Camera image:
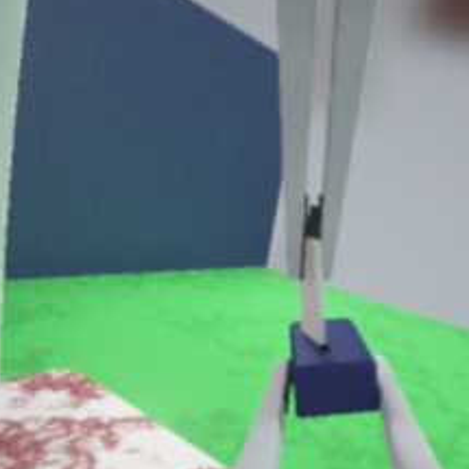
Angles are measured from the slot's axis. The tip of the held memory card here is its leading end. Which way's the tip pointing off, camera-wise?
Toward the camera.
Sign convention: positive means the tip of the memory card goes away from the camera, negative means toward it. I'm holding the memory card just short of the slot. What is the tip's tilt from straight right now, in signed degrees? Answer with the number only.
-3
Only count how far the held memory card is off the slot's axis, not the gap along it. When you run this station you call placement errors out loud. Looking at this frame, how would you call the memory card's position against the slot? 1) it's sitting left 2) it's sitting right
1
